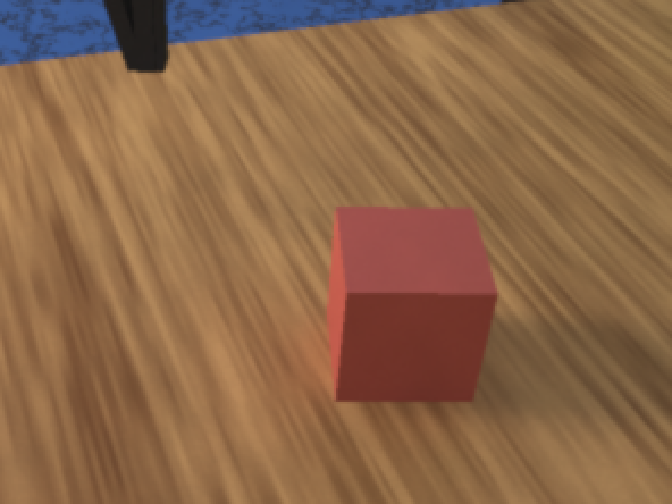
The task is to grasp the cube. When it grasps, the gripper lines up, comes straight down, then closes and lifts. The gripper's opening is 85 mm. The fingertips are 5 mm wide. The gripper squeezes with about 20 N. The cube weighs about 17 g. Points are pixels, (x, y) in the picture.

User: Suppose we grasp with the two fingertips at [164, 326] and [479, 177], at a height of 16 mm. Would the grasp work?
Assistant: No.
